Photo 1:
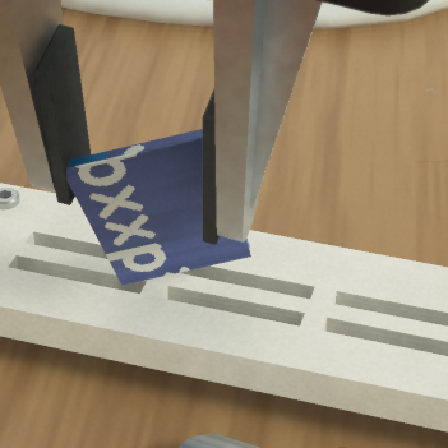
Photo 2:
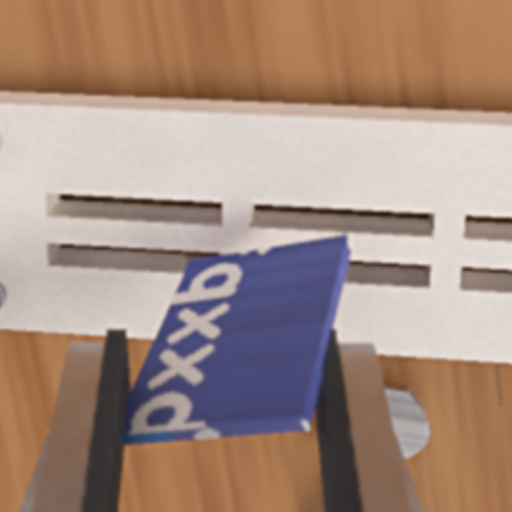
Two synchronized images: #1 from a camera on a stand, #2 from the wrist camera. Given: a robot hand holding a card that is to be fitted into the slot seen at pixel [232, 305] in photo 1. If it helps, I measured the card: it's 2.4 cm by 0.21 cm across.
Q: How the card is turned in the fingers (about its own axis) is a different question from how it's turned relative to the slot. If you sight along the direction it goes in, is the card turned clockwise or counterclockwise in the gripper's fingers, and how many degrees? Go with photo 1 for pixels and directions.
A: Counterclockwise, 23 degrees
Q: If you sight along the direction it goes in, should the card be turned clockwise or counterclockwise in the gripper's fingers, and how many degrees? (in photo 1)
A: Clockwise, 23 degrees
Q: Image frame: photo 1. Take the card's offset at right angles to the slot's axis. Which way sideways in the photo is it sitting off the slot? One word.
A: left
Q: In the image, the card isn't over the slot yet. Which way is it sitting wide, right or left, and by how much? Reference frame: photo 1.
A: Left, 8.2 mm
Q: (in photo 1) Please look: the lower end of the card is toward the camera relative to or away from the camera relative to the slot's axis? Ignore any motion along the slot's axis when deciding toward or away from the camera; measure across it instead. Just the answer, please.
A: away
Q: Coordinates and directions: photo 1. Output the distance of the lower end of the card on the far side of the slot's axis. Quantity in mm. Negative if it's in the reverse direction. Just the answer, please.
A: 6.5
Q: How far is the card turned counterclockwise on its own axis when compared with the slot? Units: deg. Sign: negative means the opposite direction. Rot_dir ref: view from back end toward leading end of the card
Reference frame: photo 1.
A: 21
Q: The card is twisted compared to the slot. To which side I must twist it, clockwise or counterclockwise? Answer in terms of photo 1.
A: Clockwise
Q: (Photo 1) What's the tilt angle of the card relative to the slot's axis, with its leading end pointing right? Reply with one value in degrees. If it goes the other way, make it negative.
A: 14
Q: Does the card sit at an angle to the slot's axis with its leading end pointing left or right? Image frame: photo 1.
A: right
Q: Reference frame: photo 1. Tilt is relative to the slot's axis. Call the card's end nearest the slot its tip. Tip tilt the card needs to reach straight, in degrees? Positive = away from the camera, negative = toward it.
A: -14°
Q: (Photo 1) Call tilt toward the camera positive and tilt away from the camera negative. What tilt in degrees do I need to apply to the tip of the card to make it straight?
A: +14°
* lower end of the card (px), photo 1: [186, 267]
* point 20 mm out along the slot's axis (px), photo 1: [233, 214]
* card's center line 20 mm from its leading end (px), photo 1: [155, 196]
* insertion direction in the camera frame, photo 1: [-0.03, 0.76, 0.65]
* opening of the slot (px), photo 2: [339, 271]
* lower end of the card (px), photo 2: [269, 252]
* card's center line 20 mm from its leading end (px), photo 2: [232, 356]
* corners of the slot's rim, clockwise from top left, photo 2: [249, 254], [431, 264], [430, 288], [248, 278]
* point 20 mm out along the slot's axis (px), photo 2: [340, 337]
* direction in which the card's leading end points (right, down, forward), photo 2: [0.26, -0.50, 0.82]
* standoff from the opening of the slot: 3.5 mm
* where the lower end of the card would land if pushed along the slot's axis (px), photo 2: [270, 242]
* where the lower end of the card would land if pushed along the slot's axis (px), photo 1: [186, 282]
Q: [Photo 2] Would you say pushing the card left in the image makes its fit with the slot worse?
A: Yes
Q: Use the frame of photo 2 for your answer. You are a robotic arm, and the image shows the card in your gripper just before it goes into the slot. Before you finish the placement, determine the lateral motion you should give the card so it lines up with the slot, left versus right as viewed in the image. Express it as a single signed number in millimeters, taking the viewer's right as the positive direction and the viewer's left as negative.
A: +9.9 mm
